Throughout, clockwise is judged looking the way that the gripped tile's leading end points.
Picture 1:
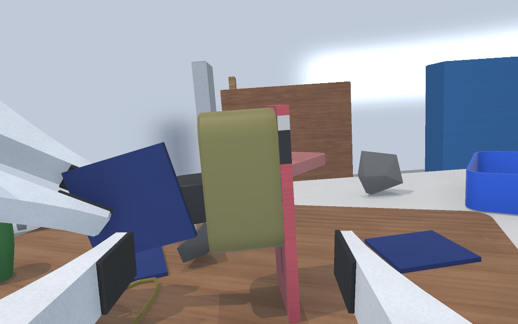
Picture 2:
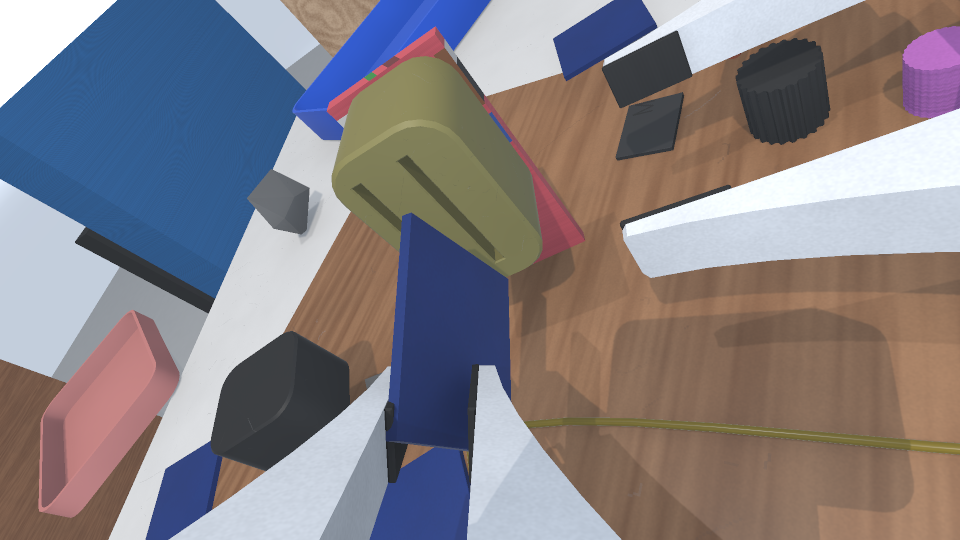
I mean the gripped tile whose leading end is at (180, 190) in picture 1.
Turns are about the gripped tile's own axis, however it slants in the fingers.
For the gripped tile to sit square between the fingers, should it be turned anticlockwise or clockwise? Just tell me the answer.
clockwise
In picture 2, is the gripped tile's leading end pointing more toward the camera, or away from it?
away
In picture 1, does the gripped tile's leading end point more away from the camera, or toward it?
toward
